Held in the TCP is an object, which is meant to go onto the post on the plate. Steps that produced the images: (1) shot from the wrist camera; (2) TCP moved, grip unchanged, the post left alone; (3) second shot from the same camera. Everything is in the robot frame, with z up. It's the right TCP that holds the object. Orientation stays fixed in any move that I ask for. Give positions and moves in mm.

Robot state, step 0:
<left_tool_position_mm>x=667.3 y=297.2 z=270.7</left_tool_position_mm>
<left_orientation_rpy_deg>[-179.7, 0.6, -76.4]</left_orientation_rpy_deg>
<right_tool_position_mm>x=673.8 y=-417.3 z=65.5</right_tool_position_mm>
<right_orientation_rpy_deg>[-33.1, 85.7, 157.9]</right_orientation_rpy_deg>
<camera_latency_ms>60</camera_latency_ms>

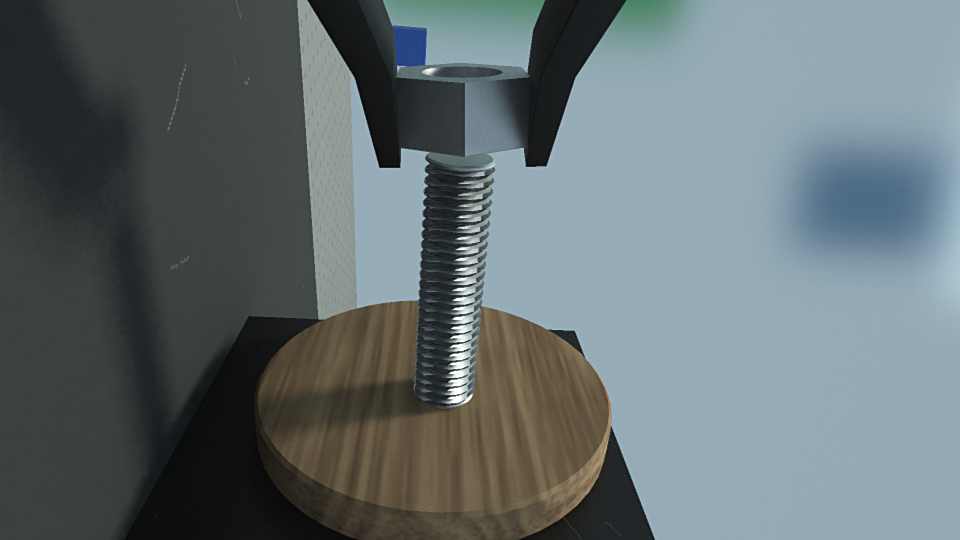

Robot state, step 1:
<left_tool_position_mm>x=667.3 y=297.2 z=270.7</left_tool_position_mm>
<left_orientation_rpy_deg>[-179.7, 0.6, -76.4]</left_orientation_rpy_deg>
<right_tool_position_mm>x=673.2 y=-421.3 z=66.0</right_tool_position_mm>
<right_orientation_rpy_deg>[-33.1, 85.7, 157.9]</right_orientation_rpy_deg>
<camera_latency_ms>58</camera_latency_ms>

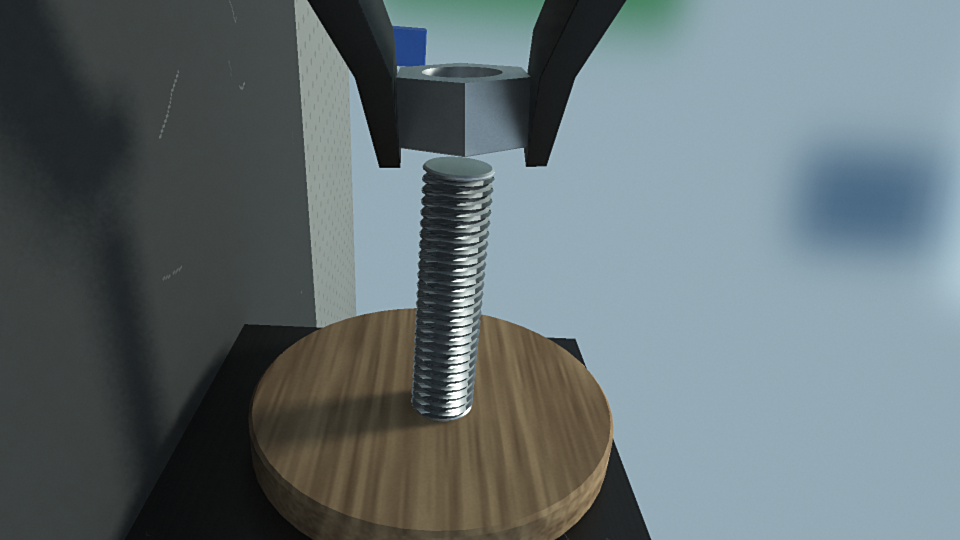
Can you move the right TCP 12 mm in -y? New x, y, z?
x=673.2 y=-433.3 z=66.0
